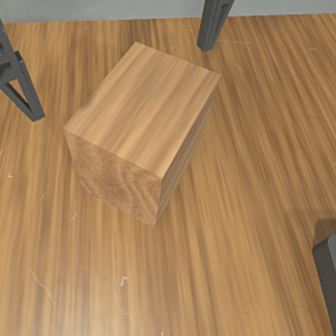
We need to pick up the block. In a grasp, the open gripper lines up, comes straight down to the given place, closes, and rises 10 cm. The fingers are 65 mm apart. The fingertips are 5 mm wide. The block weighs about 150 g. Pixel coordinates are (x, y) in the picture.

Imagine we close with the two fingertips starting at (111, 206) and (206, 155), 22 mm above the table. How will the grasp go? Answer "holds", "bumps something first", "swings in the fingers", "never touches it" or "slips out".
slips out
